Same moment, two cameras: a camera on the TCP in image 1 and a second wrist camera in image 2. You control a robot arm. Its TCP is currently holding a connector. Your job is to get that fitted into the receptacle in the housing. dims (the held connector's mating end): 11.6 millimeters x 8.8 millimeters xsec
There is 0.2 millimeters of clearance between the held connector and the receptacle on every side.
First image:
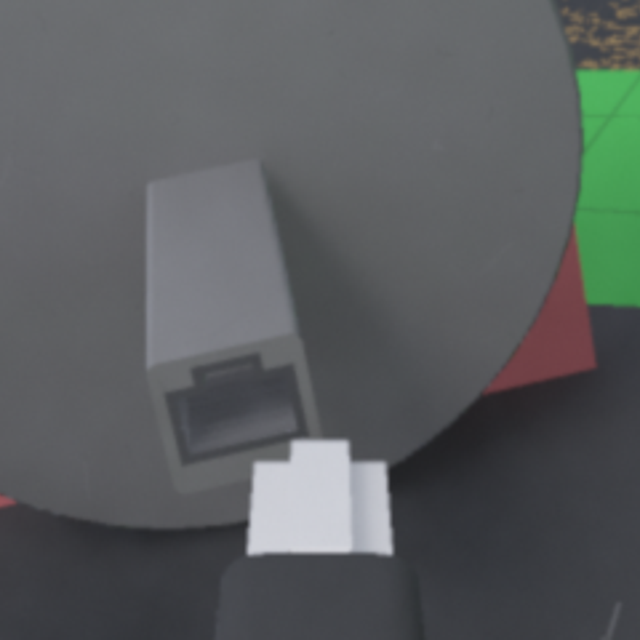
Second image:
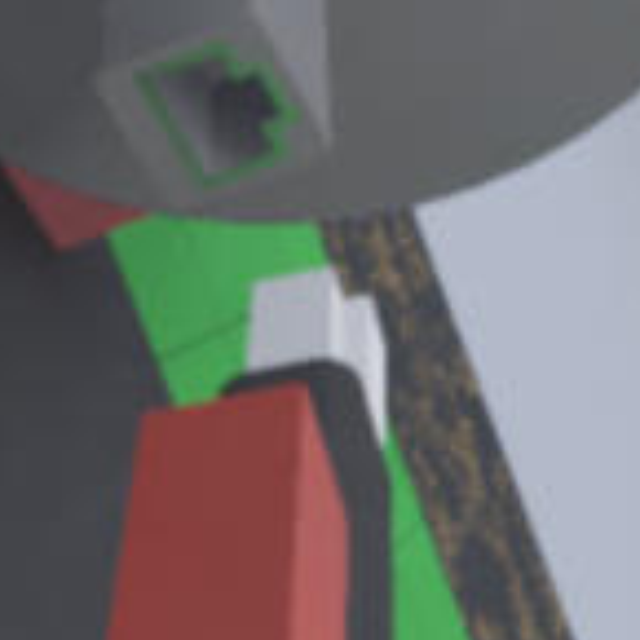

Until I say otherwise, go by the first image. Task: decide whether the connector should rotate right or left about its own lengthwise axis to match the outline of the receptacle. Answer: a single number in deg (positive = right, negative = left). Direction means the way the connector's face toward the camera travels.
-10
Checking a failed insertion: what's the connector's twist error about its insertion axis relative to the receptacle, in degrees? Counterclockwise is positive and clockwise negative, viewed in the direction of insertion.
-10°
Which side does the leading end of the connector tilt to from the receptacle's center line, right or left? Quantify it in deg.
right, 7 degrees
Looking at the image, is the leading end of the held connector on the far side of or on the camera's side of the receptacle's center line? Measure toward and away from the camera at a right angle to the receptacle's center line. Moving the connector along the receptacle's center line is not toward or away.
camera's side
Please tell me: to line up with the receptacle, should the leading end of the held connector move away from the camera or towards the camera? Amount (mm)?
away, 6.3 mm
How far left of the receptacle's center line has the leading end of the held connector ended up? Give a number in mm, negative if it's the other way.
-6.8
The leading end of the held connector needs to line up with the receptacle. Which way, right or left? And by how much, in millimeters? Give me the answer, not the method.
left, 6.8 mm
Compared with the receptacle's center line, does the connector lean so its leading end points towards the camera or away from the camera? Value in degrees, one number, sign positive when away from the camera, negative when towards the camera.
0
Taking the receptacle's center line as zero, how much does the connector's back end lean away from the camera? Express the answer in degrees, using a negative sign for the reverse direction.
0
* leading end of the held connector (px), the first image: (320, 492)
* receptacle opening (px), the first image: (237, 414)
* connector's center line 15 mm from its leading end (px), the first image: (320, 609)
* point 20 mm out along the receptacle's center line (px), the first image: (250, 530)
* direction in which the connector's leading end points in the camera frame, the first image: [0.00, -0.27, 0.96]
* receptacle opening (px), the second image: (213, 115)
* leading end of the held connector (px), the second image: (310, 331)
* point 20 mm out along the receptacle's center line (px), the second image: (209, 255)
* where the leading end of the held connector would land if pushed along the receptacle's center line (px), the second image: (306, 151)
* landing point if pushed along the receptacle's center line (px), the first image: (292, 352)
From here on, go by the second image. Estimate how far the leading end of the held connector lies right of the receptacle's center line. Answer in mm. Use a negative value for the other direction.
+8.4
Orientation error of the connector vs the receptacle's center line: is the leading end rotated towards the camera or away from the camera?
away
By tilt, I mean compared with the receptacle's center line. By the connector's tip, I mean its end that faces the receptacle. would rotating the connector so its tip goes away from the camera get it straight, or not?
no
